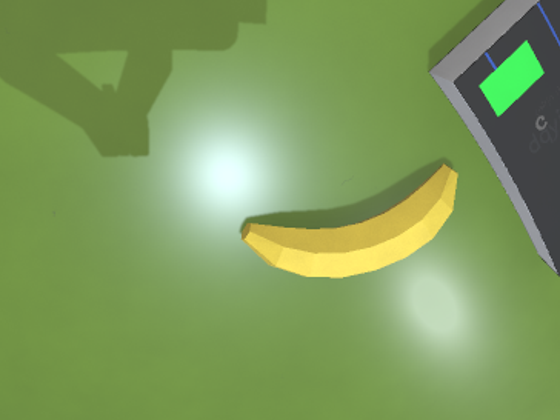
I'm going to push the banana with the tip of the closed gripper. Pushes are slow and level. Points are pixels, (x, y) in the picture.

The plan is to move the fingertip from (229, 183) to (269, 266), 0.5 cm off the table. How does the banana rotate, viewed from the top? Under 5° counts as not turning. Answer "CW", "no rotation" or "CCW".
CCW
